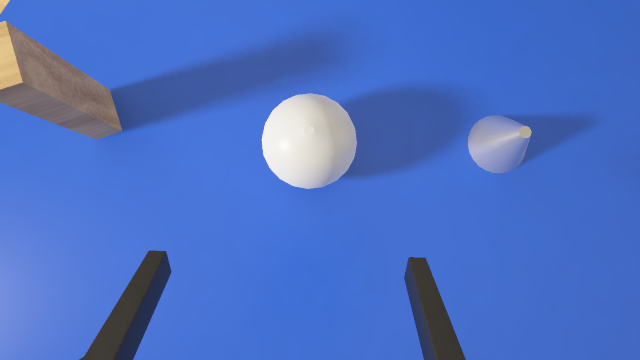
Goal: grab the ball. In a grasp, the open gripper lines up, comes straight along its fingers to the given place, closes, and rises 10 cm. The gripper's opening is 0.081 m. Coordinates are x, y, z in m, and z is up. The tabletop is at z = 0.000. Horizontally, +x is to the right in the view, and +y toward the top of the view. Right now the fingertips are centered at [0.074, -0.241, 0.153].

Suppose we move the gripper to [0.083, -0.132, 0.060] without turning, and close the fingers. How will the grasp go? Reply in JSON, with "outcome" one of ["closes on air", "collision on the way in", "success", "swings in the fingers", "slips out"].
{"outcome": "closes on air"}

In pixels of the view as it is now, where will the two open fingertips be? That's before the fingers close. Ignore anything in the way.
[248, 67] and [378, 72]
